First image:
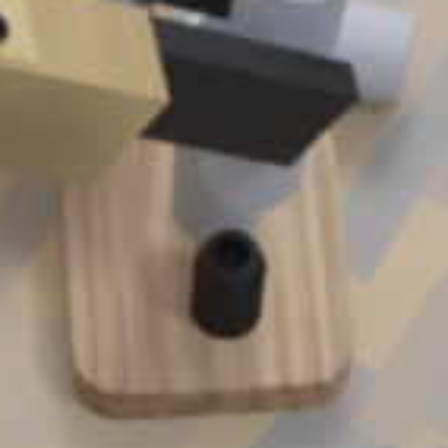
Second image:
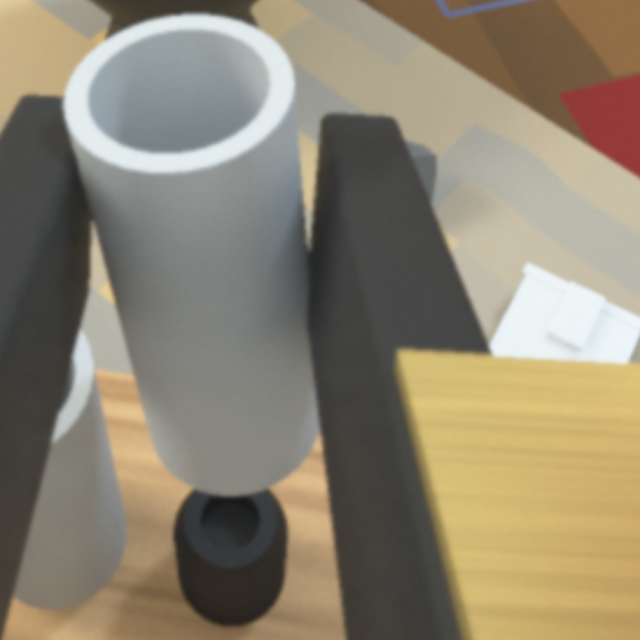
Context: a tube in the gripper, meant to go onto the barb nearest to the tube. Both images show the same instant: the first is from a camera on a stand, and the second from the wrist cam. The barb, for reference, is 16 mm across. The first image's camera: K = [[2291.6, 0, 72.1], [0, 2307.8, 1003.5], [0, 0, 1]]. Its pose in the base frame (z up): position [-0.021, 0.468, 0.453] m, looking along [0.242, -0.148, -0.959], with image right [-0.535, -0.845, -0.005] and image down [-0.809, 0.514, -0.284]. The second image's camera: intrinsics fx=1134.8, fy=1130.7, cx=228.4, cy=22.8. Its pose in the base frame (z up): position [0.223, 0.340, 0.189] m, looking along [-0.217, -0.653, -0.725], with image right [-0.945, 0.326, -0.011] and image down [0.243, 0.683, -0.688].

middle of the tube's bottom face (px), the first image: [250, 170]
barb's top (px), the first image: [231, 254]
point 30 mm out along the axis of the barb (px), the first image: [240, 164]
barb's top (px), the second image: [230, 519]
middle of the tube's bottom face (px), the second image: [234, 414]
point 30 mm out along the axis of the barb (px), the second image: [227, 423]
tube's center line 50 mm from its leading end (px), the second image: [182, 109]
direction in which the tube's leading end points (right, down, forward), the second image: [0.10, 0.77, 0.63]
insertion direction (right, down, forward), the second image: [0.01, 0.69, 0.73]
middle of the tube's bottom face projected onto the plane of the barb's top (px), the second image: [236, 505]
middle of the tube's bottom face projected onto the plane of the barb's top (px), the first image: [241, 255]
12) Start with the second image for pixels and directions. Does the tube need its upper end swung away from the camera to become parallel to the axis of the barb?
no
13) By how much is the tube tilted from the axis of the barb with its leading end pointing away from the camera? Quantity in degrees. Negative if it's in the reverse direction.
-7
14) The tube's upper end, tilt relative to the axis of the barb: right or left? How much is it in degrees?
left, 5°
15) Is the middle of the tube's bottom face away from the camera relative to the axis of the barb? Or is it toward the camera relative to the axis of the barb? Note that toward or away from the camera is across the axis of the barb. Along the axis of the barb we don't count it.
away
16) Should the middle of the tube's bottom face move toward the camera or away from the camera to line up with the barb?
toward
